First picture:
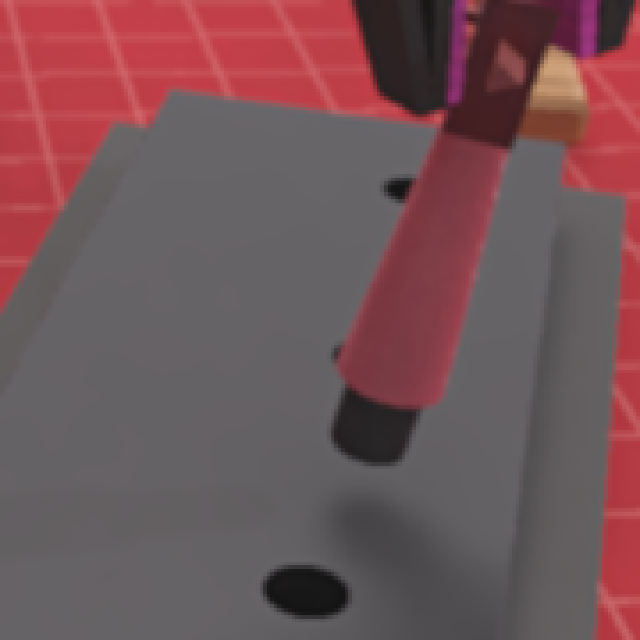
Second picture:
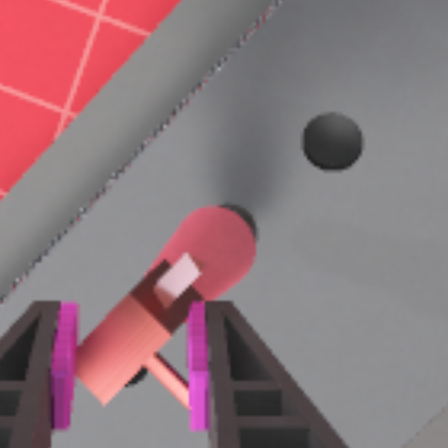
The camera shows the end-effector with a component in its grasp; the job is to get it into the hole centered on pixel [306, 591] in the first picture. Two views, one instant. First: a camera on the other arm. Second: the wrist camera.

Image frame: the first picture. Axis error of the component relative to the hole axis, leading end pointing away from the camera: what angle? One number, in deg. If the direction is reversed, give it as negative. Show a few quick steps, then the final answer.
If it were straight, the component would be seen about 57° from end-on
It's seen about 61° from end-on
Its rear end leans 61 - 57 = 4° away from the camera, so its leading end points towards the camera
Answer: -4
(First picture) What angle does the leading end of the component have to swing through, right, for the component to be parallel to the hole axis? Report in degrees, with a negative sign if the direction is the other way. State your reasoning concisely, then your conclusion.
Leading end at x=366, y=445
50 mm back along its center line: x=499, y=62
If it were straight, that would be at x=429, y=58
The difference has a component of 71.2 px right
At about 9.38 px/mm, that's 71.2 / 9.38 = 7.6 mm
Its rear end leans asin(7.6 / 50) = 9° that way, so its leading end points left
Answer: 9
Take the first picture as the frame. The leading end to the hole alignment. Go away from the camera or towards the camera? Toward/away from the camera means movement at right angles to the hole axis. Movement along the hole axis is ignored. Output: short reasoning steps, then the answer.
The first picture: leading end at x=366, y=445, hole at x=306, y=591
The second picture: leading end at x=230, y=231, hole at x=332, y=142
Let g be the gap along the axis, d the offset away from the first picture's camera, and s the offset to the right in the first picture
s ≈ 4.4 mm
In the first picture it looks 19.0 mm out along the axis: 0.8 g + 0.6 d - 0.01 s = 19.0
In the second picture it looks 16.9 mm out along the axis: 0.26 g + 0.81 d - 0.53 s = 16.9
Solving: g = 7.9 mm, d = 21.2 mm
Answer: Towards
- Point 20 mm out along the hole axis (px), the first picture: x=327, y=450
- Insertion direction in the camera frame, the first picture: [-0.03, 0.80, 0.60]
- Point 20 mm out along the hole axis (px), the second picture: x=328, y=175
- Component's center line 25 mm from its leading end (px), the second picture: x=189, y=273
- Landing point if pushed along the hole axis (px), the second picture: x=234, y=216
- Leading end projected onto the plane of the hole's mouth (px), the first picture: x=358, y=496
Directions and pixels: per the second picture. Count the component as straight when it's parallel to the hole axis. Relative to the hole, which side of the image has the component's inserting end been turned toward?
Right
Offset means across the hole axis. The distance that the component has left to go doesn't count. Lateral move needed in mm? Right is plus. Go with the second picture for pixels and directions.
13.6 mm
